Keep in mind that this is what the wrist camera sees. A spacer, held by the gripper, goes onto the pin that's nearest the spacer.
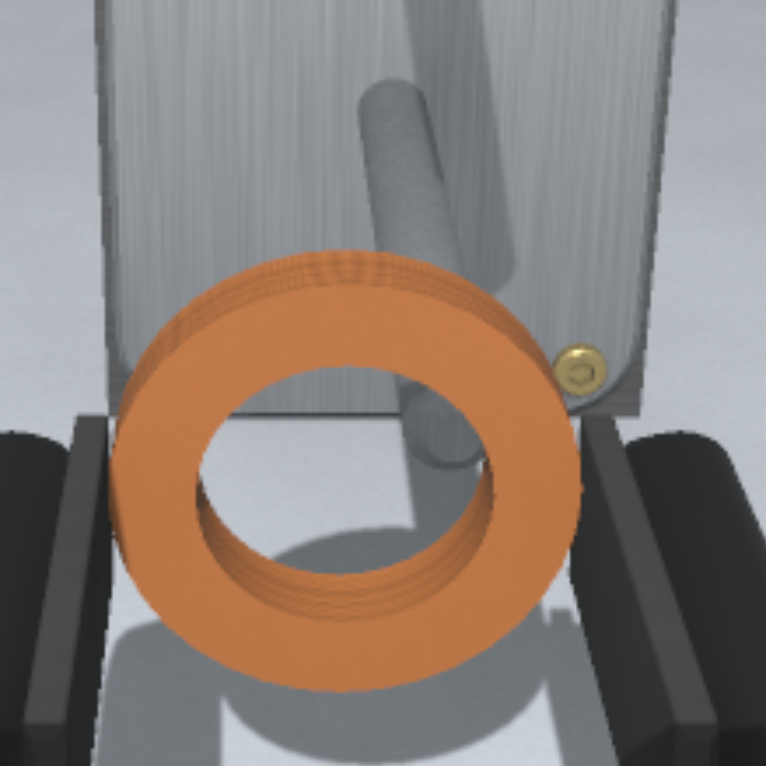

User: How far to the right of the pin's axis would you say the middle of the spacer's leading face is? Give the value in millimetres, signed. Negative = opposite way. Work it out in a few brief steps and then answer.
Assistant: Leading end at [341, 453], pin at [454, 438]
Gap along the axis ≈ 14.0 mm
Pushed straight on, it lands at [331, 331]
Its miss has a component of 107.1 px to the left
Scale that way ≈ 16.92 px/mm
Offset = 107.1 / 16.92 = 6.3 mm
Answer: -6.3
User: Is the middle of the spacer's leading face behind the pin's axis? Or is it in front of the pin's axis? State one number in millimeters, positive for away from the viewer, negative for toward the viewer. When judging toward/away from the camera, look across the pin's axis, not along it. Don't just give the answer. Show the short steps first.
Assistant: Leading end at [341, 453], pin at [454, 438]
Gap along the axis ≈ 14.0 mm
Pushed straight on, it lands at [331, 331]
Its miss has a component of 121.6 px toward the viewer
Scale that way ≈ 14.87 px/mm
Offset = 121.6 / 14.87 = 8.2 mm
Answer: -8.2
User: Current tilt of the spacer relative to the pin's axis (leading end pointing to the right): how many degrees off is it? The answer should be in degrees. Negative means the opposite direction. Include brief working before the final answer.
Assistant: Leading end at [341, 453]
10 mm back along its center line: [350, 562]
If it were straight, that would be at [350, 562]
The difference has a component of 0.3 px to the right
At about 21.19 px/mm, that's 0.3 / 21.19 = 0.0 mm
Its back end leans asin(0.0 / 10) = 0° that way
Answer: 0
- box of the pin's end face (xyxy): [425, 413, 482, 462]
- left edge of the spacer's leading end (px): [117, 483]
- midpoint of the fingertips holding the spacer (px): [342, 494]
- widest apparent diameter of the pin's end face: 57 px
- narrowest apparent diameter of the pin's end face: 49 px
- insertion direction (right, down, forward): [0.00, -0.40, 0.92]
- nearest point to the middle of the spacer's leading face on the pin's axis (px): [479, 569]
